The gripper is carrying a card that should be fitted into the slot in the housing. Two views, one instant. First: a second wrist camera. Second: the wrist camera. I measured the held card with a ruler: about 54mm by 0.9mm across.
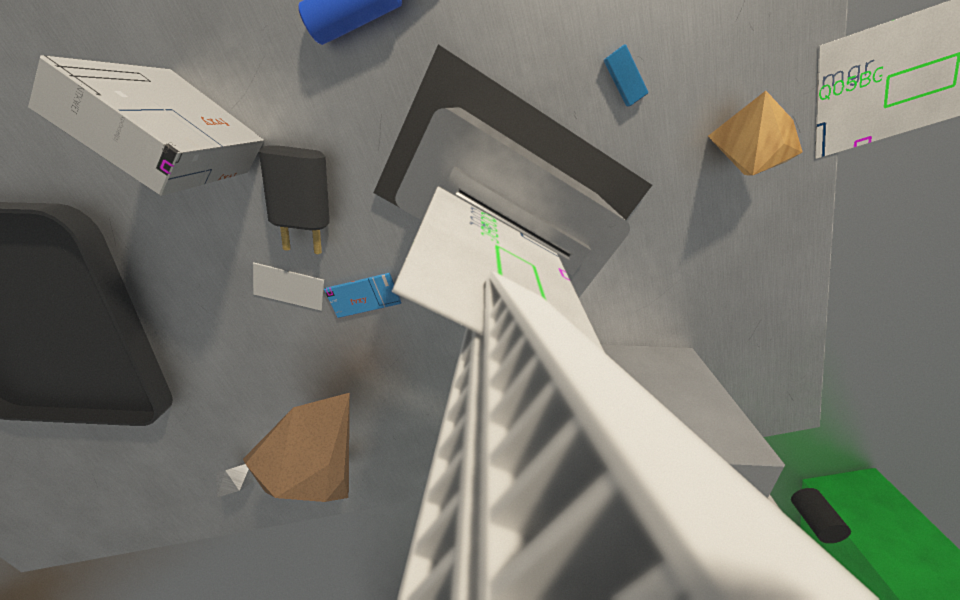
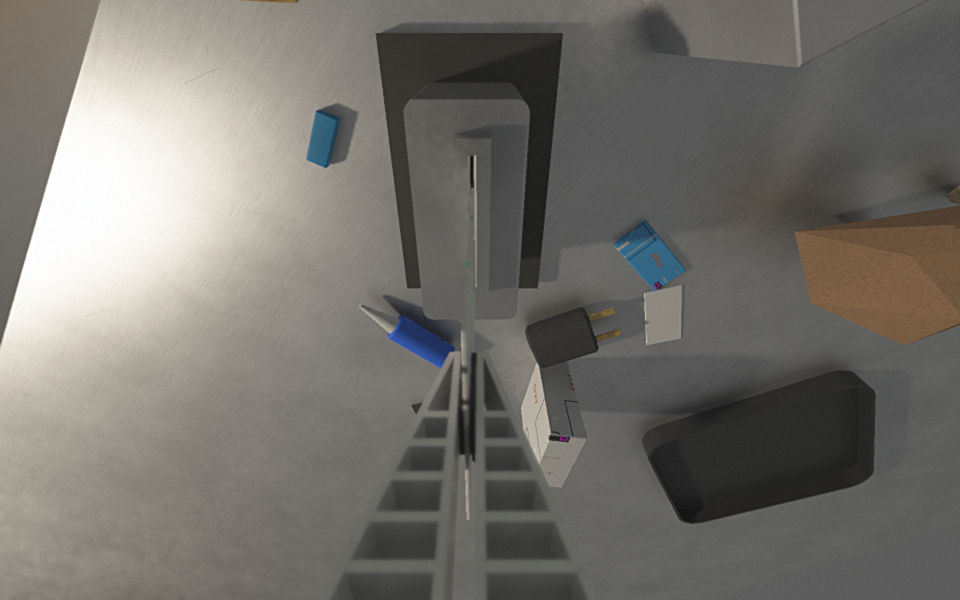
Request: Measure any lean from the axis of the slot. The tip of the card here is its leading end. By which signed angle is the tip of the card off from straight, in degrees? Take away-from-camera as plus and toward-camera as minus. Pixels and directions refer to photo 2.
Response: +3°

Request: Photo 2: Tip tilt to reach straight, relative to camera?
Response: 3° toward the camera.

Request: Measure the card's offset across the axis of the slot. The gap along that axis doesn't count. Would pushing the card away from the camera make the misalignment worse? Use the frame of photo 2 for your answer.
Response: Yes

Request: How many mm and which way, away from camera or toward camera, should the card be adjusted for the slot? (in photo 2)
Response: 8.0 mm toward the camera.
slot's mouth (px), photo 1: (516, 224)
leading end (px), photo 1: (499, 222)
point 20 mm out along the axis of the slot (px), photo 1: (518, 239)
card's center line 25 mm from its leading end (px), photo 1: (502, 244)
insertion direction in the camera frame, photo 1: [0.05, -0.45, 0.89]
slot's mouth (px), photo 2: (472, 228)
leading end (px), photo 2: (473, 258)
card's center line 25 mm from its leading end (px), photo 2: (472, 290)
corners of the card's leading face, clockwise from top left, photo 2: (471, 191), (473, 191), (474, 313), (472, 313)
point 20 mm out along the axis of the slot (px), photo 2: (471, 251)
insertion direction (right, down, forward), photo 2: [0.00, -0.56, 0.83]
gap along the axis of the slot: 0.0099 m
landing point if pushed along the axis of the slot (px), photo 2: (473, 246)
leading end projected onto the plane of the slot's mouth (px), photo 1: (499, 215)

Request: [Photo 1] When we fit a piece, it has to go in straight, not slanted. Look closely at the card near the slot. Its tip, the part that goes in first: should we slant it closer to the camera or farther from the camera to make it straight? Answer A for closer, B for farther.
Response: B
